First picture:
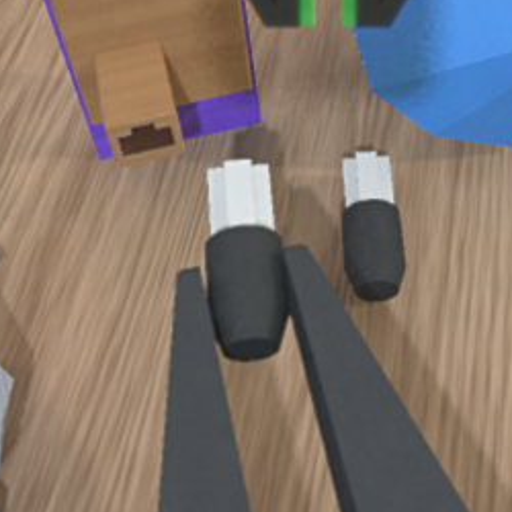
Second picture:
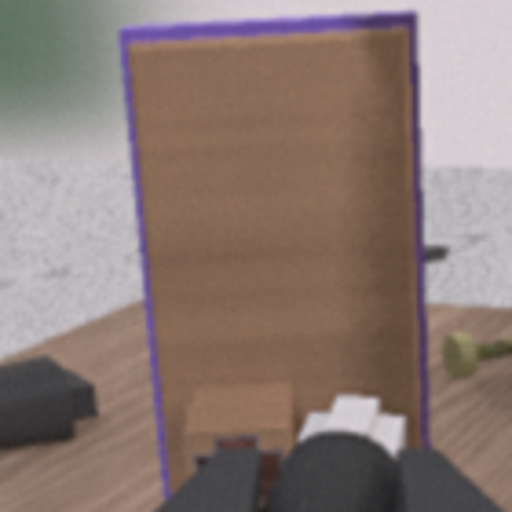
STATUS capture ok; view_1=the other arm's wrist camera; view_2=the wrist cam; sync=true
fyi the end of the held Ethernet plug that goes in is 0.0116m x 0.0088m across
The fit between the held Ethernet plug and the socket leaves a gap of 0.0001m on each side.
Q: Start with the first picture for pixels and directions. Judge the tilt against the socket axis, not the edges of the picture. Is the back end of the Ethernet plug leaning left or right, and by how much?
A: Left, 9°
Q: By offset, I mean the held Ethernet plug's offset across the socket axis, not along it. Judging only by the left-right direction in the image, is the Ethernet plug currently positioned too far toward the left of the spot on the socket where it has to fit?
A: No
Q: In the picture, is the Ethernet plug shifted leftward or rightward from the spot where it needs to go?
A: It's shifted rightward.
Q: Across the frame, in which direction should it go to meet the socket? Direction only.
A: left
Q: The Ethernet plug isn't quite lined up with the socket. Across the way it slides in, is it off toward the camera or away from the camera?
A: toward
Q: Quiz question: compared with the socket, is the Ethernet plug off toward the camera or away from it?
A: Toward it
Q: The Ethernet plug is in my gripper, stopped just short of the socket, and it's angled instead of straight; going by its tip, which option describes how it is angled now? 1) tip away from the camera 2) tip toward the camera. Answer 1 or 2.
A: 2
